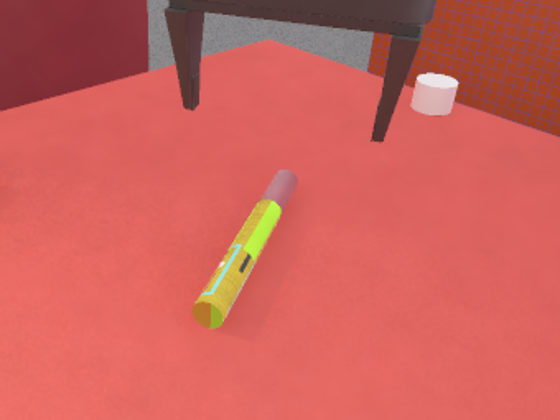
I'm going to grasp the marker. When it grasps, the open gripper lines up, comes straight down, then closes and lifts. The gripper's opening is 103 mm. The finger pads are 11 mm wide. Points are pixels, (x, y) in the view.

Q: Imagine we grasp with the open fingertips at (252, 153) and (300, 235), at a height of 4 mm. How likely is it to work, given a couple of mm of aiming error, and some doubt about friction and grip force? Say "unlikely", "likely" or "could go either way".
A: unlikely
